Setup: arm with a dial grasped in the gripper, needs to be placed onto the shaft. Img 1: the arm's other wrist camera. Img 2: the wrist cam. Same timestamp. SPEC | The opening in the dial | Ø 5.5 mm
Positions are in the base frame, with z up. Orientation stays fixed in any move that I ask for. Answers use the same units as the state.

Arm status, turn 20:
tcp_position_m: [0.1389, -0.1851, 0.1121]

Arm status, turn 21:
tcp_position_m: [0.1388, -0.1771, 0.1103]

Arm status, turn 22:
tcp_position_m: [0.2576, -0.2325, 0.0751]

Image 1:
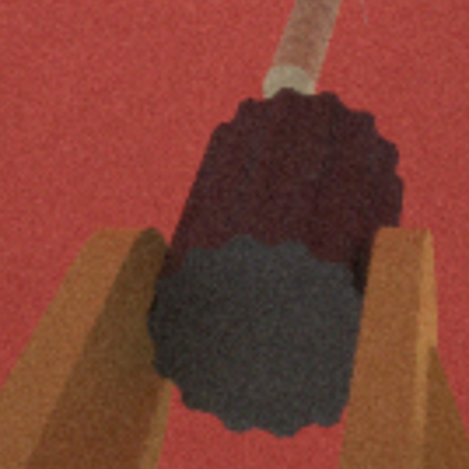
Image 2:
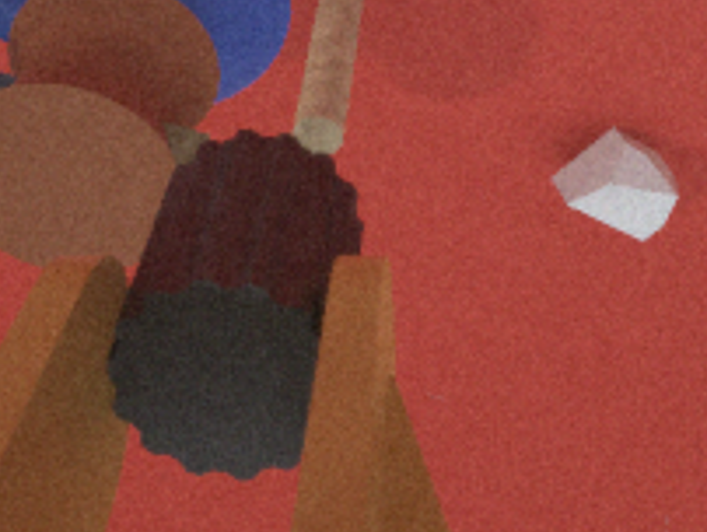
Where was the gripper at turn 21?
[0.1388, -0.1771, 0.1103]
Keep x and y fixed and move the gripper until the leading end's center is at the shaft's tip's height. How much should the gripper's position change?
[0.0000, 0.0000, -0.0127]
